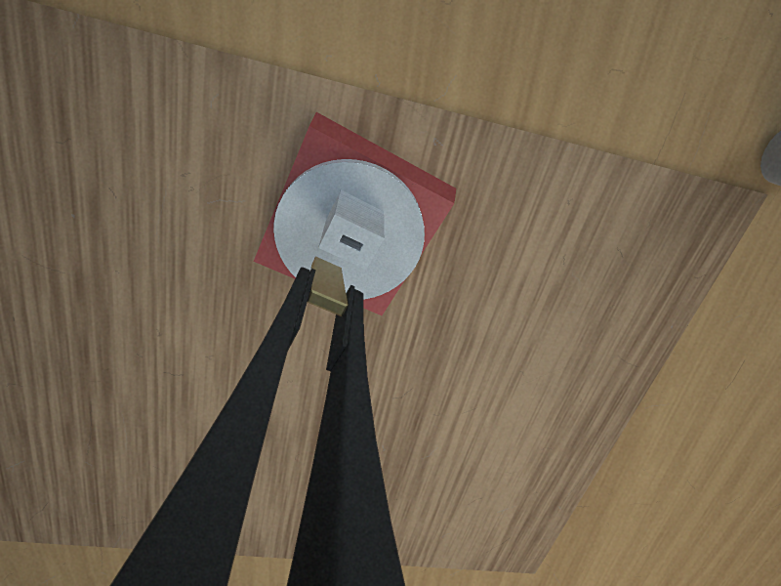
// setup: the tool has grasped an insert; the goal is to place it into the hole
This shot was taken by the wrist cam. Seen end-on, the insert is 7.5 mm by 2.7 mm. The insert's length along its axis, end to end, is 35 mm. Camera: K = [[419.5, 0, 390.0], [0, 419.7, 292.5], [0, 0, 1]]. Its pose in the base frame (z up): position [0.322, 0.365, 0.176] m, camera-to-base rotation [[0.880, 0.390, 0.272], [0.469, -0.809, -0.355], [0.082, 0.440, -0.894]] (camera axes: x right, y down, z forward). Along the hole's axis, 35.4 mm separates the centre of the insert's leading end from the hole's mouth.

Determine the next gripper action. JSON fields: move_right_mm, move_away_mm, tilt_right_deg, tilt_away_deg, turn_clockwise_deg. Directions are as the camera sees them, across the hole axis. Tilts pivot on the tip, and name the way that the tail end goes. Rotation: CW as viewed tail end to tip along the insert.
{"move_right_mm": 6.2, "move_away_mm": 9.3, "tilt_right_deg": -4, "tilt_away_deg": 18, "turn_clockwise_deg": 1}

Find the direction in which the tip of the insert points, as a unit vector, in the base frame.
[0.02, -0.19, -0.98]

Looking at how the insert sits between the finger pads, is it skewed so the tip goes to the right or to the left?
Right

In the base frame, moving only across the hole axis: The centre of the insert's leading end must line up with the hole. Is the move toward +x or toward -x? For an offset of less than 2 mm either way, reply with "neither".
+x

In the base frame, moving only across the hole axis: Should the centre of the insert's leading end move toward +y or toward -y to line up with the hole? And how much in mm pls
-y, 7 mm

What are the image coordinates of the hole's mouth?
[351, 243]

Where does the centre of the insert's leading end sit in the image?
[326, 266]

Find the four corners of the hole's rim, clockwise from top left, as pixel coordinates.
[342, 234], [363, 244], [359, 251], [339, 241]

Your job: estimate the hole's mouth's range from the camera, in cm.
14.9 cm

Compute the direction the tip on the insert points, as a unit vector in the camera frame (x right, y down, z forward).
[-0.15, -0.27, 0.95]

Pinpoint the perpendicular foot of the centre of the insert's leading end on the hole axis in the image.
[344, 298]

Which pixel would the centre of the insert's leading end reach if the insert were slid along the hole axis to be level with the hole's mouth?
[337, 215]

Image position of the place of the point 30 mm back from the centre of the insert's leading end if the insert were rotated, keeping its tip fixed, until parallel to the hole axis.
[311, 336]
